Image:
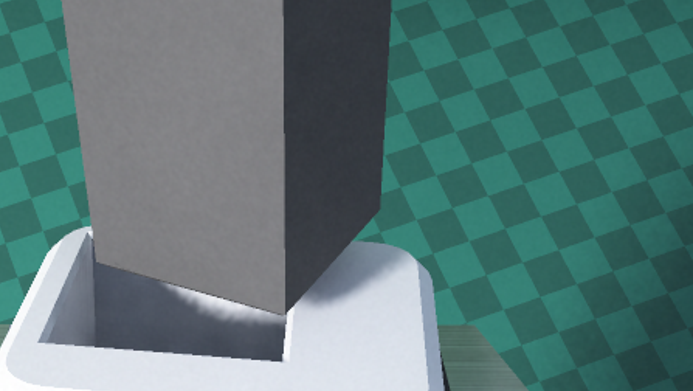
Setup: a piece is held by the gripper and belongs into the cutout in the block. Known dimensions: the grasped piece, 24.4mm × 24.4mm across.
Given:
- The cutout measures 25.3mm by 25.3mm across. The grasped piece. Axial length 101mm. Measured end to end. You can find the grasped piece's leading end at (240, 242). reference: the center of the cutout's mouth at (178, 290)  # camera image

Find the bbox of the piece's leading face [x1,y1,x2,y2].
[108, 181, 369, 315]
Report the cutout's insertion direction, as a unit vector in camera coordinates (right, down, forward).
[0.00, 0.81, 0.58]
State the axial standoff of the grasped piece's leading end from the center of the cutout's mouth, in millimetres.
2.8 mm
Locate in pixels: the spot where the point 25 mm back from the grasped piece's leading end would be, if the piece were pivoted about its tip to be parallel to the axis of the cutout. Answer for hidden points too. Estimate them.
(250, 26)
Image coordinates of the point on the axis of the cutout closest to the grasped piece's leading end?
(178, 268)
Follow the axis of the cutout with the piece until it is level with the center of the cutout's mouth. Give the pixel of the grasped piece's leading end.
(239, 263)
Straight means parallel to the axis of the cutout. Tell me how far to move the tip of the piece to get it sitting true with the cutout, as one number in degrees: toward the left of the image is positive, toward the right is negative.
4.2°
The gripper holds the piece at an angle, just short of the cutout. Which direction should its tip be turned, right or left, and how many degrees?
Left, 4.2 degrees
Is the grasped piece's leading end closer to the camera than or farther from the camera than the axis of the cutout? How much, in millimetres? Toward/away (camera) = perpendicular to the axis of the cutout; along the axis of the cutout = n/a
farther, 6.9 mm
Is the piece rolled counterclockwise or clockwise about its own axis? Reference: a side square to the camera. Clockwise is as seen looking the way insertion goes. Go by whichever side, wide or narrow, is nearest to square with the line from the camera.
clockwise
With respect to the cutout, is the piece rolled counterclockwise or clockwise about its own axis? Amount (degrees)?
clockwise, 24.2°
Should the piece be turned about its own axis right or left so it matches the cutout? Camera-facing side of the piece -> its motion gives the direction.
right
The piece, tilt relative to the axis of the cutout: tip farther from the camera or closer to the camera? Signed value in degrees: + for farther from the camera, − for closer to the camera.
4.2
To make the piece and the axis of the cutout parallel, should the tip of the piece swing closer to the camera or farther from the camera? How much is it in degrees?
closer, 4.2°
